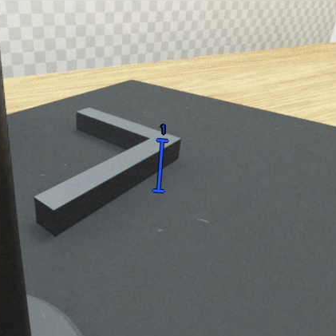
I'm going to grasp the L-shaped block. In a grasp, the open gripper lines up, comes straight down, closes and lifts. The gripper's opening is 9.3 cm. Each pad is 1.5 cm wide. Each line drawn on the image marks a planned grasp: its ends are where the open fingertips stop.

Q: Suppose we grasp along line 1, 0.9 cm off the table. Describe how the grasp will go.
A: It slips out as the fingers close.
